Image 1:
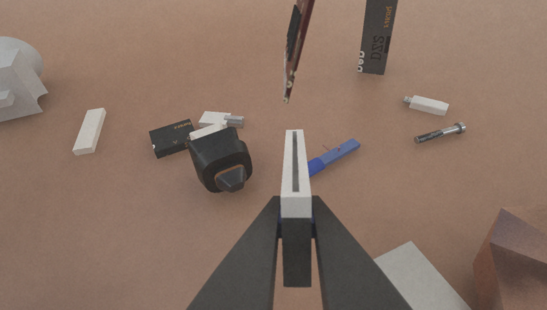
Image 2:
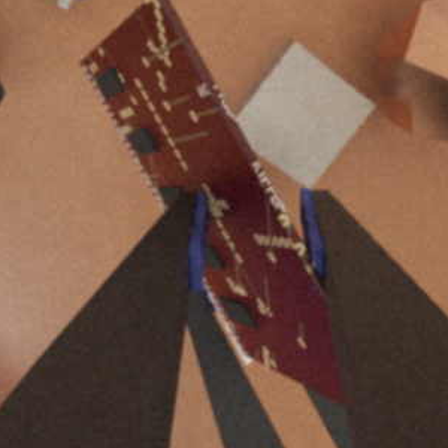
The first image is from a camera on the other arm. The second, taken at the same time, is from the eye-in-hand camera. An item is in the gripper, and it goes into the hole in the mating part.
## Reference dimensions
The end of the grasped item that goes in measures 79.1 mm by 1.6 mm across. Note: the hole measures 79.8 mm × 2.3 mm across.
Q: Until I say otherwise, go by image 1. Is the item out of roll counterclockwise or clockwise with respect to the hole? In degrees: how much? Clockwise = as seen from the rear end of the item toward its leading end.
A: counterclockwise, 2 deg
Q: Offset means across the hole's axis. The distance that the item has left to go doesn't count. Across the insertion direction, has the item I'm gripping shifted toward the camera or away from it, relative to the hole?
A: It has shifted away from the camera.
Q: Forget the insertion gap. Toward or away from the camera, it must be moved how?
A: Toward the camera
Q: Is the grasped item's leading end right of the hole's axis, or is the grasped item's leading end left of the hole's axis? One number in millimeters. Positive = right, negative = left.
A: -3.4
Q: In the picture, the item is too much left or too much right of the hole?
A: Too much left
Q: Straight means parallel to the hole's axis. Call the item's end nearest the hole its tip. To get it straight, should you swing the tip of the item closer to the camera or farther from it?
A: closer
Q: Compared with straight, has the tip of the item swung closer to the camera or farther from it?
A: farther
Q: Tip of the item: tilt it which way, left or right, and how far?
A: 15° to the right
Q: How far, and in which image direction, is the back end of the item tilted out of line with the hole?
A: 15° to the right
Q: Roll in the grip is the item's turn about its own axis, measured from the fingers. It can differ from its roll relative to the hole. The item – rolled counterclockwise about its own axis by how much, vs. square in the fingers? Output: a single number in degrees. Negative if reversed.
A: 30
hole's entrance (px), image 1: (295, 153)
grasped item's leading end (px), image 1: (285, 72)
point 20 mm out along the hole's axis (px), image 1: (294, 107)
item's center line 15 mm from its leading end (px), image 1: (294, 35)
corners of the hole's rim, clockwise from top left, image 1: (292, 131), (296, 131), (299, 190), (292, 190)
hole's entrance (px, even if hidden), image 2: (185, 214)
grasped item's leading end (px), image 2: (165, 209)
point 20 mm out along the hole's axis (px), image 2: (185, 215)
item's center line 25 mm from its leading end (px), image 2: (200, 210)
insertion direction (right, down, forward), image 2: [-0.02, 0.12, 0.99]
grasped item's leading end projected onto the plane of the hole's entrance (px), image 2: (167, 207)
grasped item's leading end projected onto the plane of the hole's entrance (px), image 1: (287, 150)
